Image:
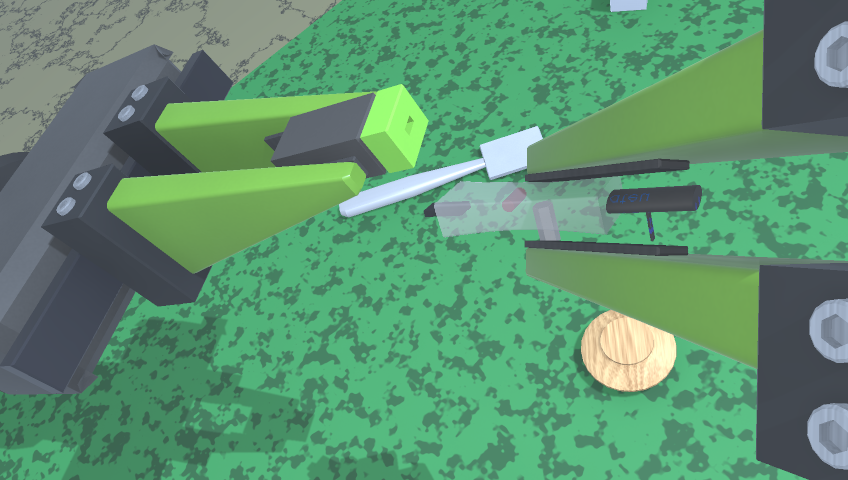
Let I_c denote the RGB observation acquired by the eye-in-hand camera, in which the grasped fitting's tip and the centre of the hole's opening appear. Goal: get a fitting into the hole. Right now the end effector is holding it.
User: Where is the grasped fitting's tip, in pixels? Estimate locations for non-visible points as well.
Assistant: (428, 209)
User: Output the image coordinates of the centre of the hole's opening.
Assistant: (409, 125)
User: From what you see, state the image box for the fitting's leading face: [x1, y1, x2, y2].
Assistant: [422, 202, 434, 217]
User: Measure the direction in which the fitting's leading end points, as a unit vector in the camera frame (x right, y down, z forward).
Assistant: [-0.82, 0.01, 0.58]
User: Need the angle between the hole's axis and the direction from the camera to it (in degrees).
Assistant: 59°
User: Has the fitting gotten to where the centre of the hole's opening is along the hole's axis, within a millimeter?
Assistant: no
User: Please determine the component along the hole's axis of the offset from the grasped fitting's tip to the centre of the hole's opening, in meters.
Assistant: 0.0048 m
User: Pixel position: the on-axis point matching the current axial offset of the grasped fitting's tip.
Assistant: (428, 120)
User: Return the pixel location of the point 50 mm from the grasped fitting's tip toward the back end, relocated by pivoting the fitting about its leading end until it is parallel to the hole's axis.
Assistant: (685, 164)
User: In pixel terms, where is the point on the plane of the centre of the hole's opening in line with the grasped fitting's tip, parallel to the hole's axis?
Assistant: (409, 213)
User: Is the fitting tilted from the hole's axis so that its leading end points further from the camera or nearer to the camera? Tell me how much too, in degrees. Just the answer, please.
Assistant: further, 5°
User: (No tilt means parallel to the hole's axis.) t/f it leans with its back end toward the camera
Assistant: true
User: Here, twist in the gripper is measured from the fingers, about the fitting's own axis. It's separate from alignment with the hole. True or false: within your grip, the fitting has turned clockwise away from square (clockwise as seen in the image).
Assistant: False
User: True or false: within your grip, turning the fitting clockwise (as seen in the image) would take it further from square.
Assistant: False
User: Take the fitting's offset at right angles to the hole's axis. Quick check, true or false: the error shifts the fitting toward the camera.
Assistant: True
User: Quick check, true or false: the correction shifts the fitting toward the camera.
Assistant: False
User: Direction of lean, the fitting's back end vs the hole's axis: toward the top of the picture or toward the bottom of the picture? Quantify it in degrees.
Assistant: down, 6°
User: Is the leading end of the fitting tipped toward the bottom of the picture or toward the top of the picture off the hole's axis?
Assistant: up
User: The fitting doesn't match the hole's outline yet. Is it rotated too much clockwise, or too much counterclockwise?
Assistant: It's rotated too much clockwise.
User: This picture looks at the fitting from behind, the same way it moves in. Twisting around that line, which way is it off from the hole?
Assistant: Clockwise.
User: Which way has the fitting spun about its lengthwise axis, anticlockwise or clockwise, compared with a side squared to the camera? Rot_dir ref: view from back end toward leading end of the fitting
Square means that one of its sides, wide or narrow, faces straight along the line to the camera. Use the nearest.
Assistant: anticlockwise
